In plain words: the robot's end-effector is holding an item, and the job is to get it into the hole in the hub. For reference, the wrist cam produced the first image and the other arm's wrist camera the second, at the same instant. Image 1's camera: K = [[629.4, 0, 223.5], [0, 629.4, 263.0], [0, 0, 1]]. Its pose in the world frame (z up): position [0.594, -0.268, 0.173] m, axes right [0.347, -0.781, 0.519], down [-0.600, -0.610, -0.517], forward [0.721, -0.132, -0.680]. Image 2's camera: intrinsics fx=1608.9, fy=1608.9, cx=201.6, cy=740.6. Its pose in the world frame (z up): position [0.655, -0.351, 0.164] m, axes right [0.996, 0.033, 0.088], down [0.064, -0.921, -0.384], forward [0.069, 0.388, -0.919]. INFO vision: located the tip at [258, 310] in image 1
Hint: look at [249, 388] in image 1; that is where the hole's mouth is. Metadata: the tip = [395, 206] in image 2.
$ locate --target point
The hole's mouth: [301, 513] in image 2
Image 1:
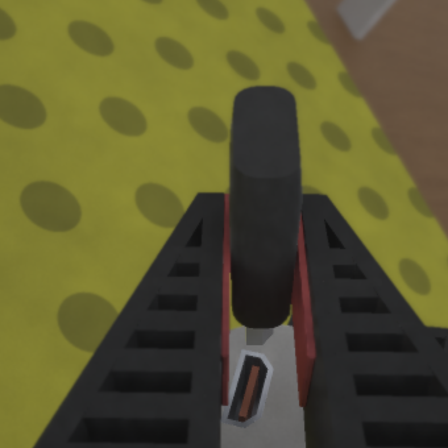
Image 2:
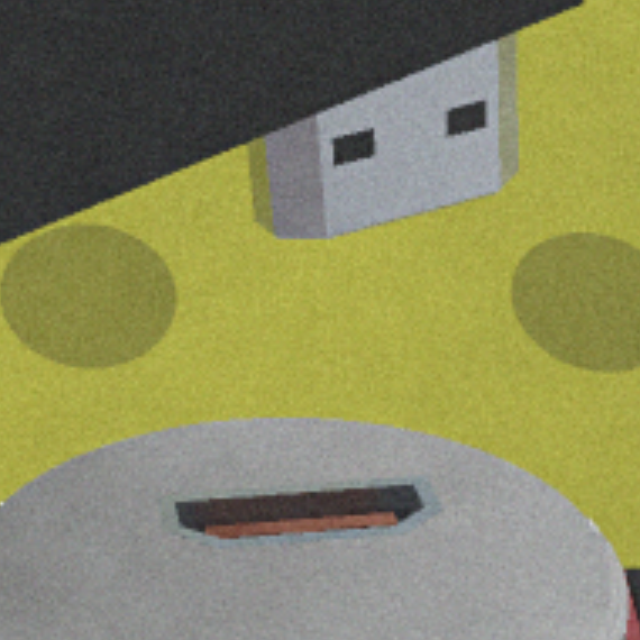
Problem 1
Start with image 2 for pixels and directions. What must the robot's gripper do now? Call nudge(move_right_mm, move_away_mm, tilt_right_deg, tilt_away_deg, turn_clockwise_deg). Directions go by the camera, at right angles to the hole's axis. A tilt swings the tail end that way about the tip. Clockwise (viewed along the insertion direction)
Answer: nudge(-4.6, -1.0, 6, 1, 14)
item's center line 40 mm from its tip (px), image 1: [265, 129]
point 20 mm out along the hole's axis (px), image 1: [253, 322]
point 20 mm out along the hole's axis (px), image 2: [307, 164]
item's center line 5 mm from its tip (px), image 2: [389, 107]
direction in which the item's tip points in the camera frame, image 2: [0.13, 0.79, 0.60]
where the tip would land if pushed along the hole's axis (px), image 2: [380, 506]
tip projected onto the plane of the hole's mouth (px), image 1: [254, 367]
